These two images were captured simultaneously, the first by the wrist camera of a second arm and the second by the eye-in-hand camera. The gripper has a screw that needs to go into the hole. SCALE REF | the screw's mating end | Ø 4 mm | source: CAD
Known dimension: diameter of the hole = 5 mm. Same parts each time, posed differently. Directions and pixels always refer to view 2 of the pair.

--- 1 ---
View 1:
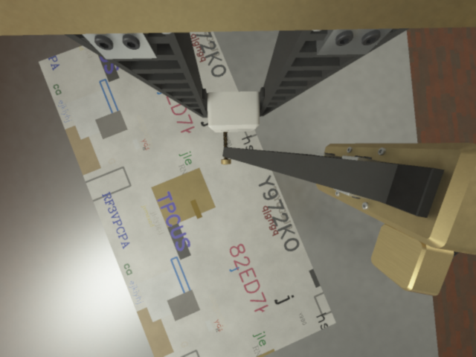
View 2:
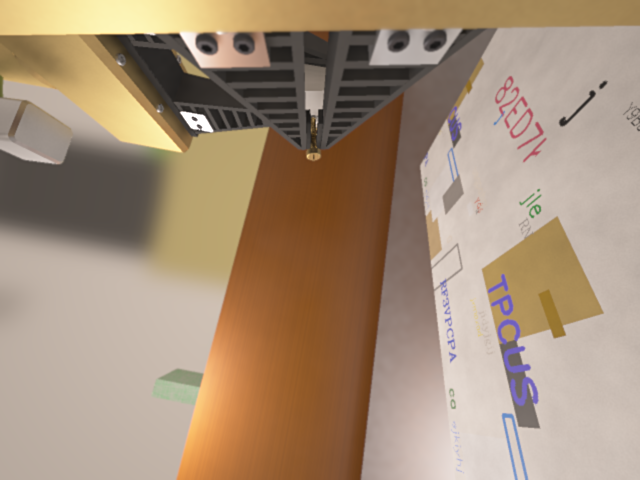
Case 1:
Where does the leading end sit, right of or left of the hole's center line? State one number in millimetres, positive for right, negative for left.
-0.2
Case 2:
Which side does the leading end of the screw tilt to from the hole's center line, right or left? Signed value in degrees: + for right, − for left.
0
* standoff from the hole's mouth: 0.8 mm

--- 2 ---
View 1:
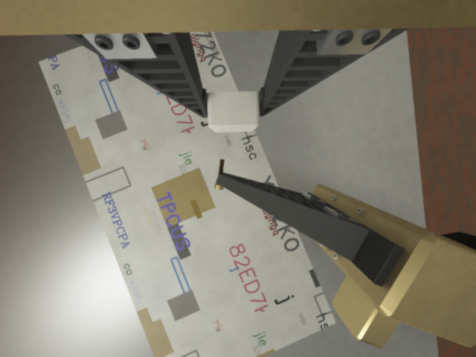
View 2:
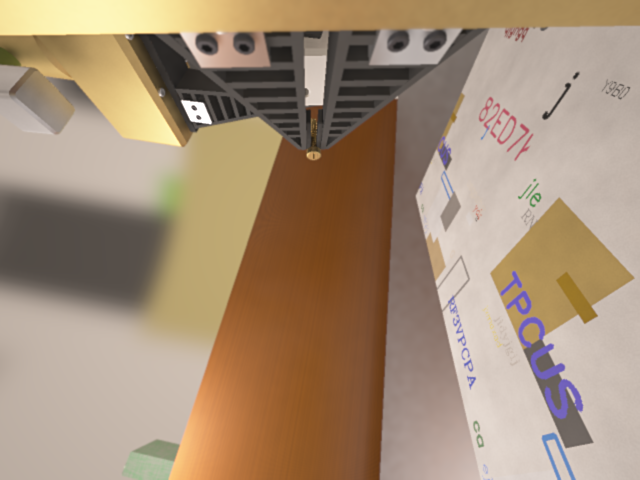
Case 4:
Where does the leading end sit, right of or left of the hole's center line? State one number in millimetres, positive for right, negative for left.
4.1
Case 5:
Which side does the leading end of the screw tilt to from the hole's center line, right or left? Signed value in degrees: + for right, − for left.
1
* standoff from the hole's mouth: 20.8 mm

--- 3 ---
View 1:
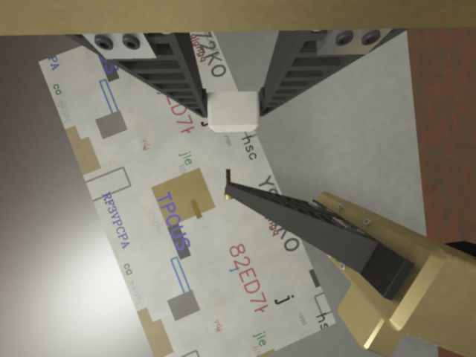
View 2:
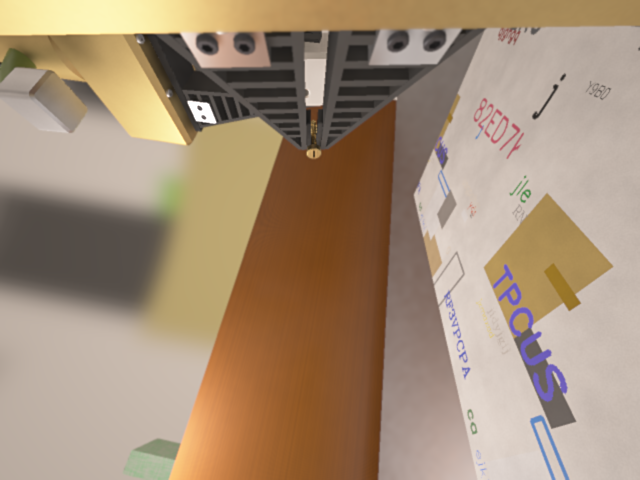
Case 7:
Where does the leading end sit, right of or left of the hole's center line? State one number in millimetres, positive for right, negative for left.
4.0
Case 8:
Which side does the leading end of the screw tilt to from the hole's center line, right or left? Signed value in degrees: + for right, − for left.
0
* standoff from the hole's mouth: 28.5 mm
